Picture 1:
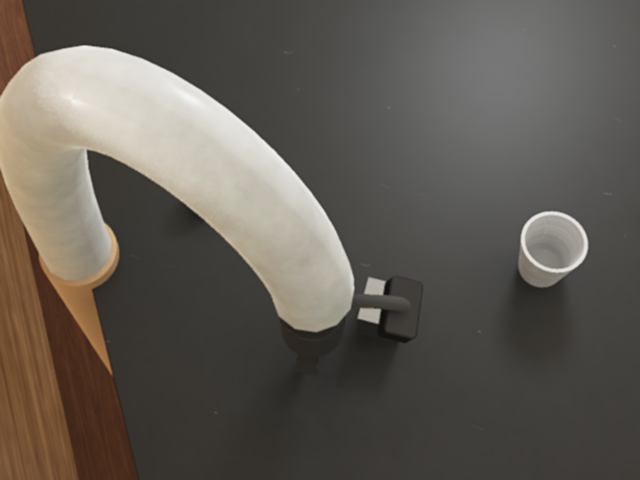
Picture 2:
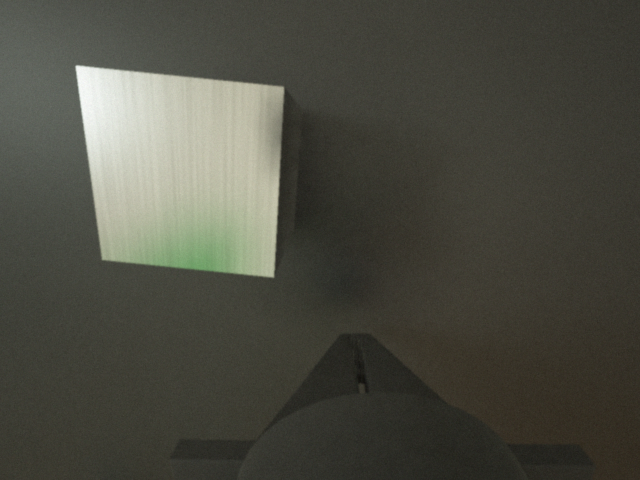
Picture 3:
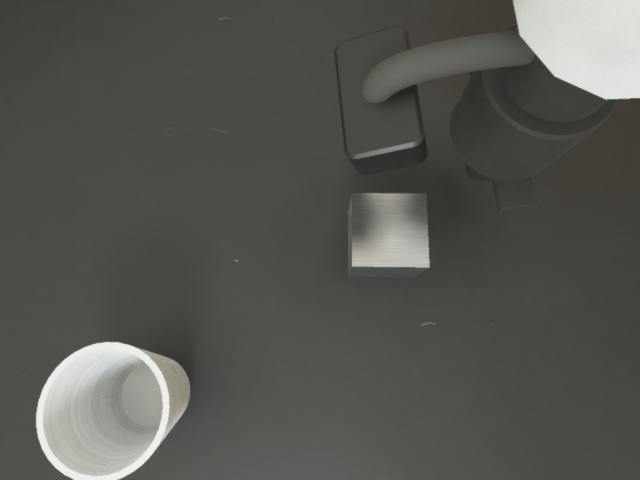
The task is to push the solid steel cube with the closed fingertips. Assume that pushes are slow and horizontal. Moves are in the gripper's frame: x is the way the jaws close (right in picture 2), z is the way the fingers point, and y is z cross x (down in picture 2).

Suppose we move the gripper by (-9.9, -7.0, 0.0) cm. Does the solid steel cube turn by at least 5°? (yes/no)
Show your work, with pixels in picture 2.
The push goes from (355, 337) to (102, 184).
In picture 2, it goes mostly left.
The center of mass is at (217, 172). Projected to the push's height, it's at (228, 170).
The push's line passes below the center of mass.
Pushing left, below the center of mass, turns it clockwise.
Answer: yes

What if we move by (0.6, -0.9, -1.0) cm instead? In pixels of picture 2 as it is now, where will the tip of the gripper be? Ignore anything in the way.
(372, 334)

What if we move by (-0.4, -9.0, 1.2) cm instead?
(346, 124)

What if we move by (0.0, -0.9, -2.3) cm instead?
(360, 353)

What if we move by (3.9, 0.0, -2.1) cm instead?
(463, 371)
